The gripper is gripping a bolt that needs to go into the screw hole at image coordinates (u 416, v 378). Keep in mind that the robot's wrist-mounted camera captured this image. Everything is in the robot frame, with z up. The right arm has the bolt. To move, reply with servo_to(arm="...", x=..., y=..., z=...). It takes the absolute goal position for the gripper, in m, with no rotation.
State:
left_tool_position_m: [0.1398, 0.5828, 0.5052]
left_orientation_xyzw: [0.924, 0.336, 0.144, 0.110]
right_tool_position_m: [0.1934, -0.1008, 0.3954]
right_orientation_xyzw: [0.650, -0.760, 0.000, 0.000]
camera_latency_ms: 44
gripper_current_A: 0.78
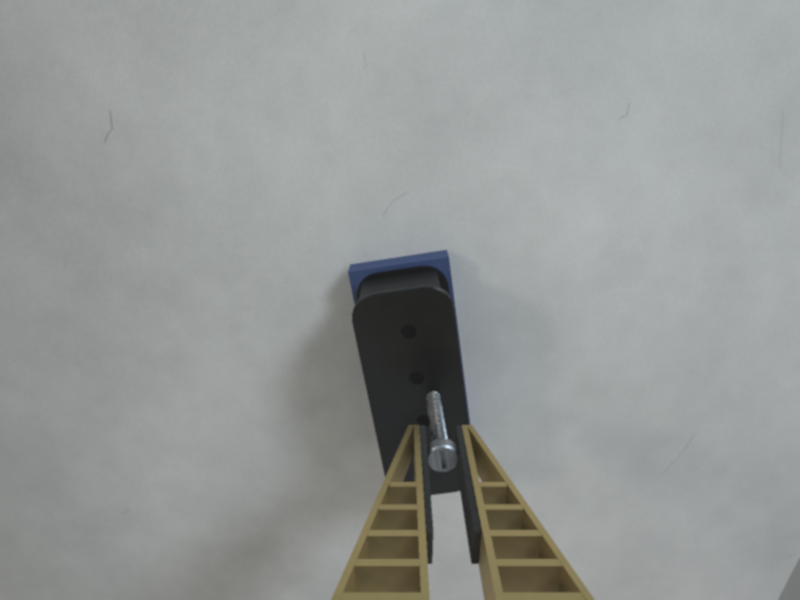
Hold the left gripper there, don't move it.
servo_to(arm="left", x=0.1398, y=0.5828, z=0.5052)
